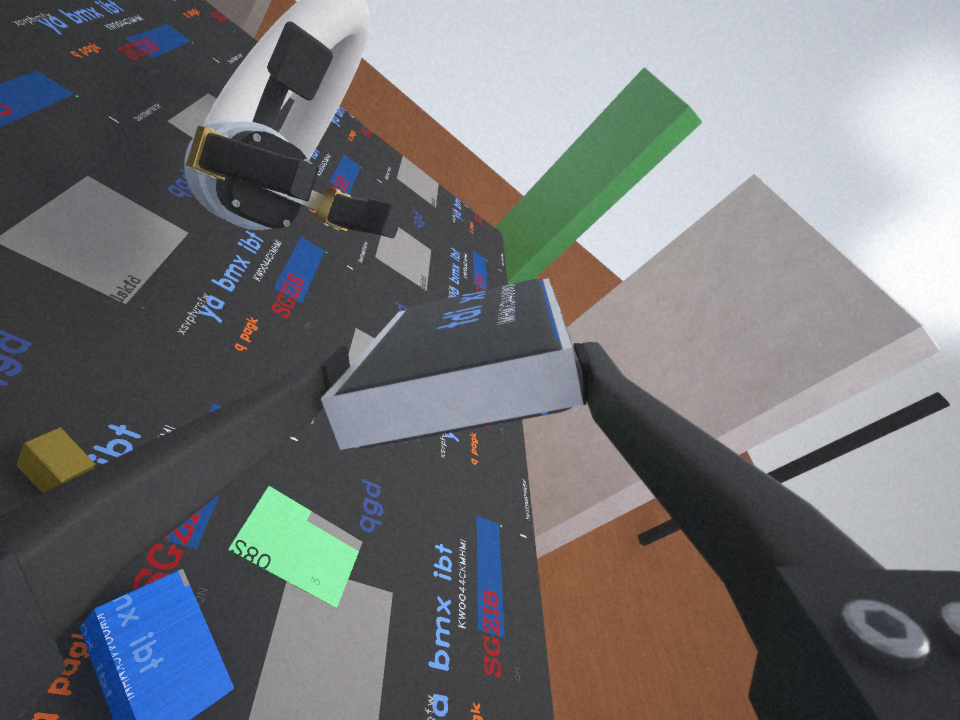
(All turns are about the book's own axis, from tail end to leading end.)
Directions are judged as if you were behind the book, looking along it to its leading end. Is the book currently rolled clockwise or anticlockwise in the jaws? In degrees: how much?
Anticlockwise, 12°
